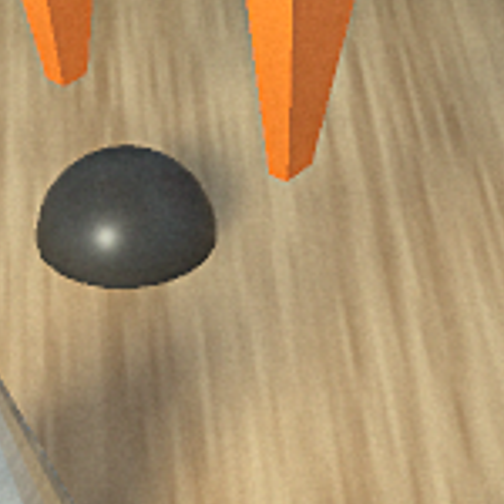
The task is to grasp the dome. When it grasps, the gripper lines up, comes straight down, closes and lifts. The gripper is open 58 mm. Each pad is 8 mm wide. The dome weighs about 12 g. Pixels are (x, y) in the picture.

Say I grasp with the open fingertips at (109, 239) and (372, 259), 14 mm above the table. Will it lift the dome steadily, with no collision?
No
